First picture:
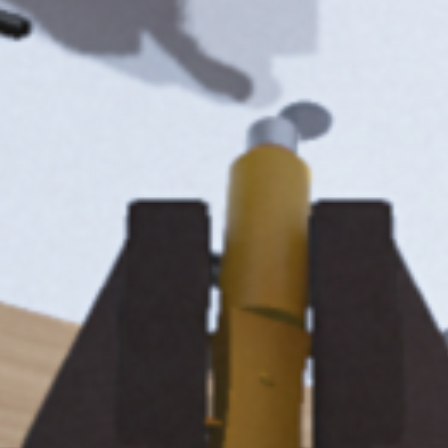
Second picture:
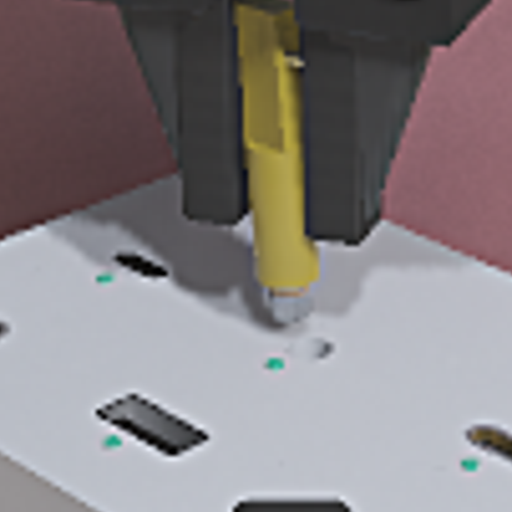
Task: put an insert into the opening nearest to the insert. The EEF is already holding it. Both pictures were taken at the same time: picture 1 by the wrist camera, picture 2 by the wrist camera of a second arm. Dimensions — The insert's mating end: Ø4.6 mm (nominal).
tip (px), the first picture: [272, 134]
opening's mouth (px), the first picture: [304, 121]
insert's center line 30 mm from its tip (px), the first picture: [255, 426]
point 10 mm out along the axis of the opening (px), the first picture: [306, 206]
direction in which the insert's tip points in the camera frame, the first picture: [0.05, -0.72, 0.69]
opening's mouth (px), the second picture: [309, 349]
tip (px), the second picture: [291, 313]
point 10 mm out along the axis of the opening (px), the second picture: [307, 270]
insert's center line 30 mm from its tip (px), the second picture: [271, 65]
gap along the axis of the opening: 3.2 mm
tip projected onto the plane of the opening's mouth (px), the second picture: [292, 338]
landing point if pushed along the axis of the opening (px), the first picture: [272, 107]

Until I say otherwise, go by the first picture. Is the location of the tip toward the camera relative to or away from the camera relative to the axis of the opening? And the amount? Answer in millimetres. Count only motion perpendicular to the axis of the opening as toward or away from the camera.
toward, 1.9 mm

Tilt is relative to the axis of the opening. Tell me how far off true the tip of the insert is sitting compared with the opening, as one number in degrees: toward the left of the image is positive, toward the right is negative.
-3°

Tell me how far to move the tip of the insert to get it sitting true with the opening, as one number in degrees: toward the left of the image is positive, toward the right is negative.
3°

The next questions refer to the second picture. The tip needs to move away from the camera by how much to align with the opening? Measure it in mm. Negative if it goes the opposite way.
-2.8

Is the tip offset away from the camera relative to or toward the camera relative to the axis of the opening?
away
